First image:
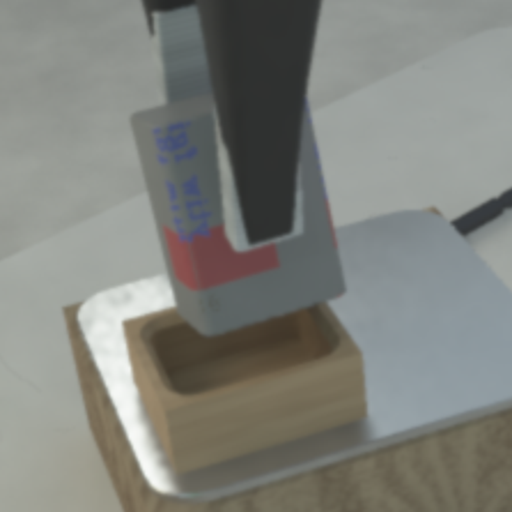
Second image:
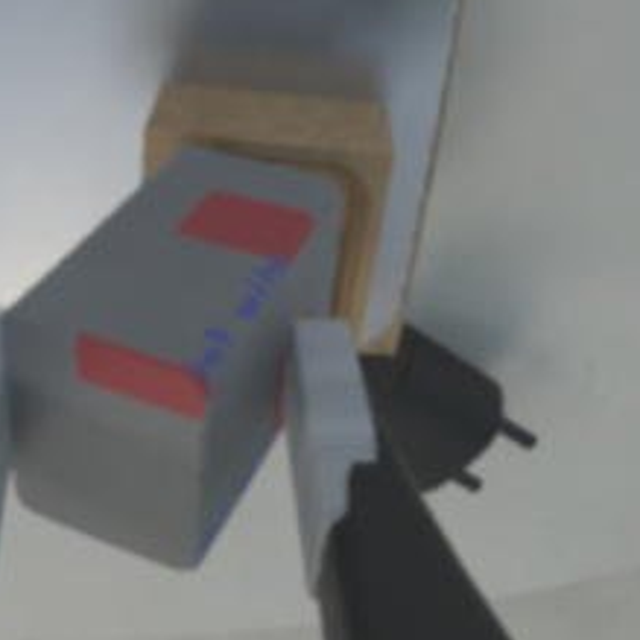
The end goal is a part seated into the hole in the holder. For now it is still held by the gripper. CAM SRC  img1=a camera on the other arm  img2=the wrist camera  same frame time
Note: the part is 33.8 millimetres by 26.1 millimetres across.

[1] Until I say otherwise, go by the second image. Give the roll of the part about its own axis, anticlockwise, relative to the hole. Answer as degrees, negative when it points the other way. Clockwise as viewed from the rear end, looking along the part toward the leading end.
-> 2

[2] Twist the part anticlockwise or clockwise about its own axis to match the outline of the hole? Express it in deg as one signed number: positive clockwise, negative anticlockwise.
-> 2

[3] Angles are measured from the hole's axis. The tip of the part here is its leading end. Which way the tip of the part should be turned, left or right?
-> It should be turned to the left.

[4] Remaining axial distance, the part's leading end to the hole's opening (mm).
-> 6.5 mm

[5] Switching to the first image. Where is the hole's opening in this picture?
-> (238, 336)

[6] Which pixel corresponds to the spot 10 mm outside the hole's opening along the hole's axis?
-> (233, 299)

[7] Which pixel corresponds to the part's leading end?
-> (261, 303)

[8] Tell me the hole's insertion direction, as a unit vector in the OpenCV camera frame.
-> [0.09, 0.80, 0.59]

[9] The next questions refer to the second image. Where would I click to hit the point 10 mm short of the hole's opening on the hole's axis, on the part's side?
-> (249, 305)

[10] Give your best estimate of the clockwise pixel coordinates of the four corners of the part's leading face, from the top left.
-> (179, 144), (342, 181), (319, 364), (173, 321)

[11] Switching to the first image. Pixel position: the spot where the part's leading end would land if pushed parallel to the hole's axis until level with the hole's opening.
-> (264, 327)

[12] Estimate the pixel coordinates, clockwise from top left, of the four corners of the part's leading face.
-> (177, 312), (309, 272), (347, 294), (207, 338)

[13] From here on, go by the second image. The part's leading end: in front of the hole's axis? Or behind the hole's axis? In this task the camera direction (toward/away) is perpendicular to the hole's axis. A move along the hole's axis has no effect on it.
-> in front

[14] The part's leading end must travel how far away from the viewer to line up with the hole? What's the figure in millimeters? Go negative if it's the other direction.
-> 6.3

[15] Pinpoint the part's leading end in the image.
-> (251, 258)

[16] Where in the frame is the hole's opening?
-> (254, 268)

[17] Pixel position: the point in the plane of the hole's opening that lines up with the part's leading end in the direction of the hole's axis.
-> (254, 235)

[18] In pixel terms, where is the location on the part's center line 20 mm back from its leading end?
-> (195, 332)

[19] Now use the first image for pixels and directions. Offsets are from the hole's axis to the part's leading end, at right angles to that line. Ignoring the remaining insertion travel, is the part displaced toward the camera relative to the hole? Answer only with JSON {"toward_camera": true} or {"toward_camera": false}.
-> {"toward_camera": false}

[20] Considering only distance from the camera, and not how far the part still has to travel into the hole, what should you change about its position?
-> Move it closer to the camera
